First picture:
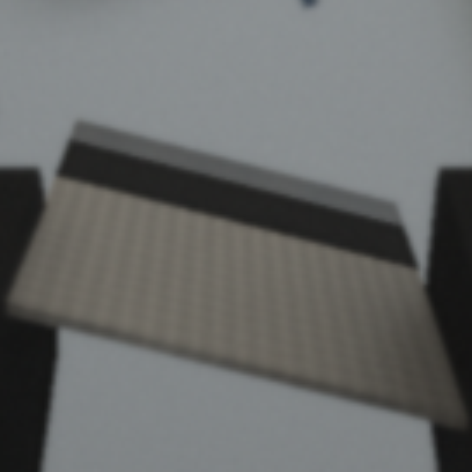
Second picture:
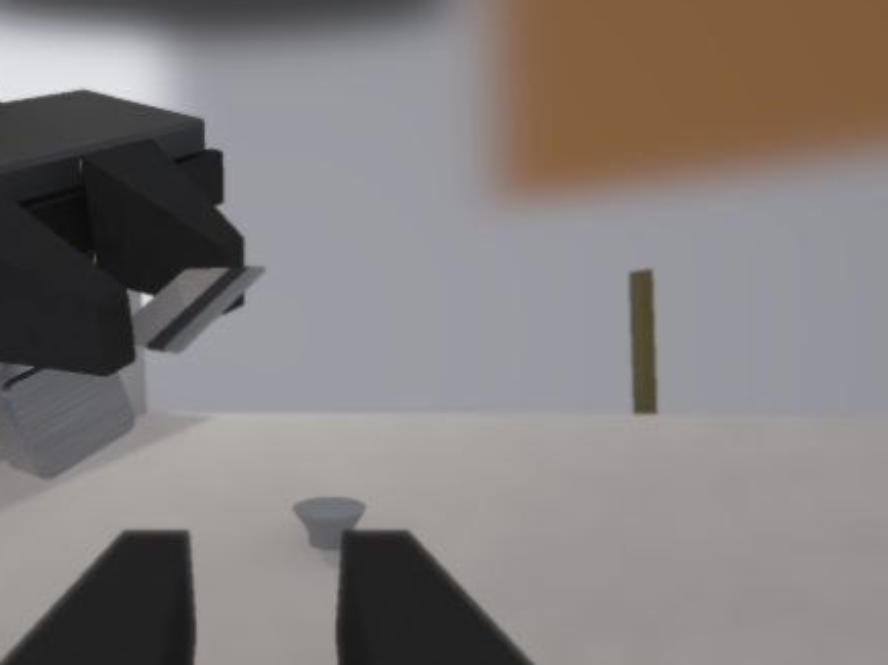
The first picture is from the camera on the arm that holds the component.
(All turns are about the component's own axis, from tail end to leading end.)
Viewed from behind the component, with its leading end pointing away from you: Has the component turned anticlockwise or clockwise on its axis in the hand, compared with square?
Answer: Clockwise
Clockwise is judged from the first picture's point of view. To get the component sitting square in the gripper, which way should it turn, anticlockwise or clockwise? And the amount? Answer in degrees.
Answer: Anticlockwise, 15°
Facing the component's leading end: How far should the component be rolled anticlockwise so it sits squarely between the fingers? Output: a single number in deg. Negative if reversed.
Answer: -15
